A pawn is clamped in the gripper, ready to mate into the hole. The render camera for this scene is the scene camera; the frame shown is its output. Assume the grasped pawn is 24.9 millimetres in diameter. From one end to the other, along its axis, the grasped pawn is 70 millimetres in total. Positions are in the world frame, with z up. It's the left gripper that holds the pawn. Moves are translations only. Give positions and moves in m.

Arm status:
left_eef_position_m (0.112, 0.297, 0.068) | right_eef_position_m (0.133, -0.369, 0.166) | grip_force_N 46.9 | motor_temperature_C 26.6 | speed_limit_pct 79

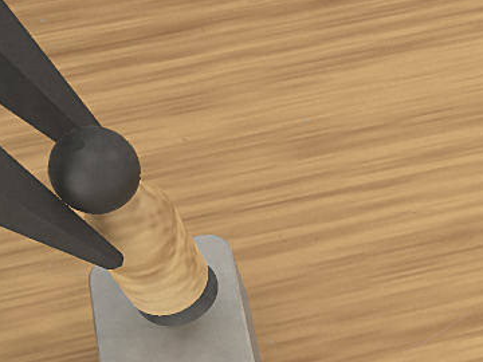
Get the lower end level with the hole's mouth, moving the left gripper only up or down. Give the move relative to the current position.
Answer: (0.000, 0.000, -0.010)

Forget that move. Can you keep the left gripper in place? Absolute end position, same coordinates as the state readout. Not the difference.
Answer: (0.112, 0.297, 0.068)
